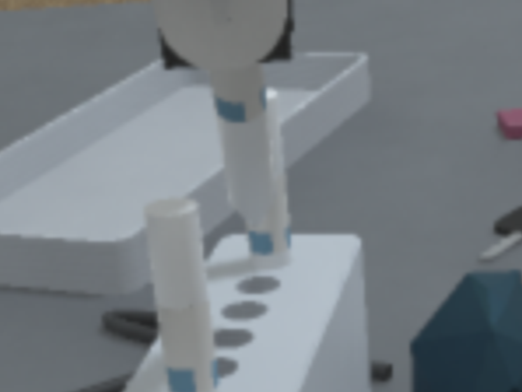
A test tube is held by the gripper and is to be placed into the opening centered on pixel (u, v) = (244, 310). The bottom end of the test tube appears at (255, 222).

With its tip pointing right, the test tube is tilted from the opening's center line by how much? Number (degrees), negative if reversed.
1

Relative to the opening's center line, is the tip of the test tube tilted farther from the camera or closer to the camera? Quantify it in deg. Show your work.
If it were straight, the test tube would be seen about 70° from end-on
It's seen about 39° from end-on
Its back end leans 70 - 39 = 31° closer to the camera, so its tip points farther from the camera
=> 31° farther

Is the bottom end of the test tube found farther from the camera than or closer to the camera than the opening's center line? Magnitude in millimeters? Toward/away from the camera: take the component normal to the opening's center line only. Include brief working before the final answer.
Tip at (255, 222), opening at (244, 310)
Gap along the axis ≈ 23.4 mm
Pushed straight in, it lands at (265, 317)
Its miss has a component of 8.8 px closer to the camera
Scale that way ≈ 1.68 px/mm
Offset = 8.8 / 1.68 = 5.2 mm
=> 5.2 mm closer

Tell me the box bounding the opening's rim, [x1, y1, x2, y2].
[220, 301, 267, 320]

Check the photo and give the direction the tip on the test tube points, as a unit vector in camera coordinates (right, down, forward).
[0.03, 0.47, 0.88]

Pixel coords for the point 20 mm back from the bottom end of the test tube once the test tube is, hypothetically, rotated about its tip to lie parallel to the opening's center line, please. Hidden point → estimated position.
(247, 135)
